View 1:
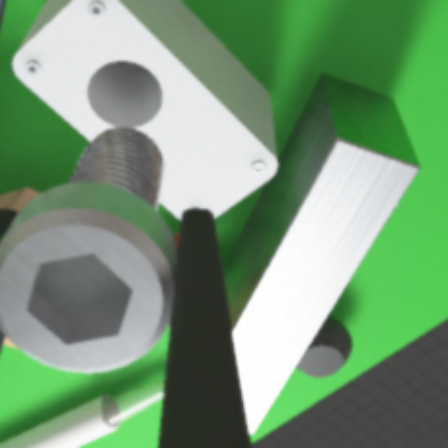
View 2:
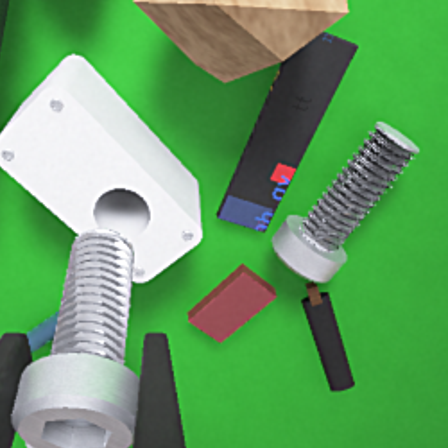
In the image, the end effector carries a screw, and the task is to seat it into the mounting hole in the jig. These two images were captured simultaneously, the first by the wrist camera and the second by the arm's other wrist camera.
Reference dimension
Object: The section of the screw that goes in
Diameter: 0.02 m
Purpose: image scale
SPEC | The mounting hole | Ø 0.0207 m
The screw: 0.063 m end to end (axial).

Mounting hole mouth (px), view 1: (125, 95)
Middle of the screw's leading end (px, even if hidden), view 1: (124, 163)
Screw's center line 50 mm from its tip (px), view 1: (92, 261)
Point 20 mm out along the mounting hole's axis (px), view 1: (115, 132)
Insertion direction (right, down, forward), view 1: [0.00, -0.54, 0.84]
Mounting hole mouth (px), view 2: (122, 214)
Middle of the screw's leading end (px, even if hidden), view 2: (103, 250)
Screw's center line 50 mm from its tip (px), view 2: (83, 386)
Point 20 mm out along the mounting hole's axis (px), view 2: (117, 243)
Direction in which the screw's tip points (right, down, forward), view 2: [0.02, -0.76, 0.65]
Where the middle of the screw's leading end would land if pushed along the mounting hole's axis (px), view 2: (113, 206)
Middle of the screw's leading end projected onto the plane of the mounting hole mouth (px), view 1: (137, 105)
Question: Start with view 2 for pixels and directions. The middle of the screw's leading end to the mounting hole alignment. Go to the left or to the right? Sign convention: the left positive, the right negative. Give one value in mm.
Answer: -3.7
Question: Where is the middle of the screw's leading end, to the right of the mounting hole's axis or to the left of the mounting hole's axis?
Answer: Left
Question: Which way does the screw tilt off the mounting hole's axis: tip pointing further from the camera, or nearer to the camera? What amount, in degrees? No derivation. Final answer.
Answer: Nearer, 12 deg
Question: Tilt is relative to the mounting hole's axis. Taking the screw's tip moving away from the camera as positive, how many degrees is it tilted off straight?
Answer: -12°
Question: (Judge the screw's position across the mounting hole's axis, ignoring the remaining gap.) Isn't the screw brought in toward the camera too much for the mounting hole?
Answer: Yes
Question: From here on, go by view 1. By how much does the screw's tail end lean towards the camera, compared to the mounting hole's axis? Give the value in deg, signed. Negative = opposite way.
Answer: 12
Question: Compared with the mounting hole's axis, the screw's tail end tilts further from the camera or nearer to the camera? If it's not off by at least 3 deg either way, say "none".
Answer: Nearer
